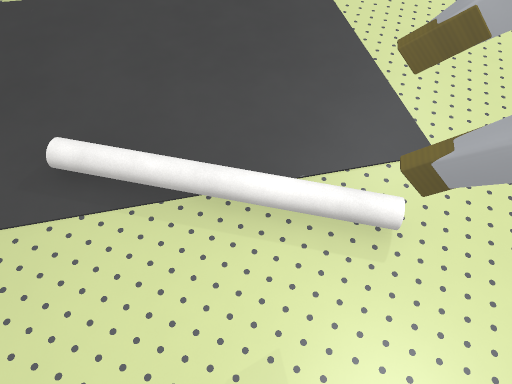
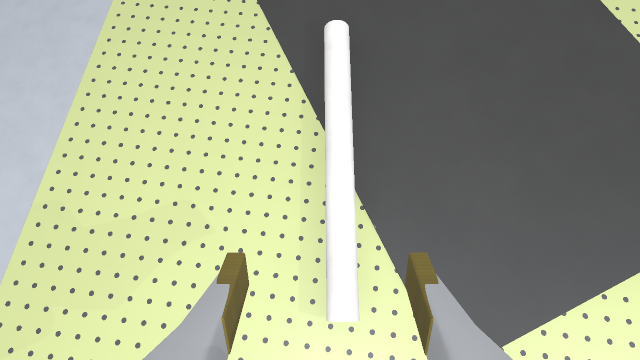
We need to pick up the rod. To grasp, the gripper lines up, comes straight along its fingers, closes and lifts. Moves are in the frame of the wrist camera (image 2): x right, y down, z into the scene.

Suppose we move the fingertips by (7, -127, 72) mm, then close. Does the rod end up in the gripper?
No
